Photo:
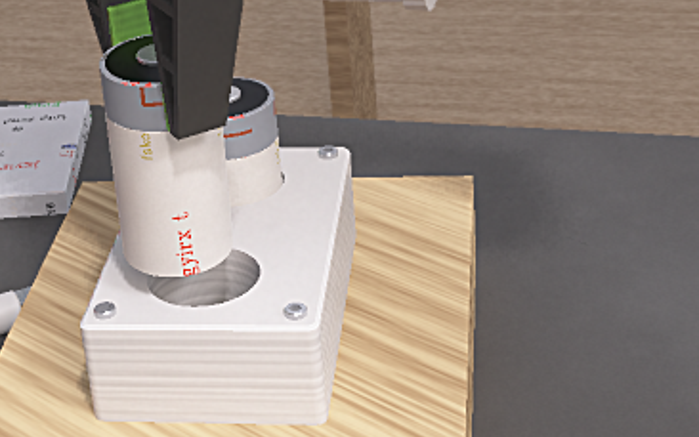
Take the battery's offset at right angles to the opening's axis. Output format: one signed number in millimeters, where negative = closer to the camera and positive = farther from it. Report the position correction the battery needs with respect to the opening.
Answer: -1

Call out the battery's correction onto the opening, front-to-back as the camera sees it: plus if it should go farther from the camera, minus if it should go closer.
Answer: -1 mm

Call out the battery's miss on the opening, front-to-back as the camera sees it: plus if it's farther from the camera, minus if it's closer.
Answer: +1 mm

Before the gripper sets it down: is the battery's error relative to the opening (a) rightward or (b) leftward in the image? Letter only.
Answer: b

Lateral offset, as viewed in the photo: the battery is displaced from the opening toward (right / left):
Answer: Left

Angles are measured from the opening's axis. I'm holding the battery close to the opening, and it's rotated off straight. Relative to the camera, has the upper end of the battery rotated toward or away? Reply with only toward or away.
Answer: toward
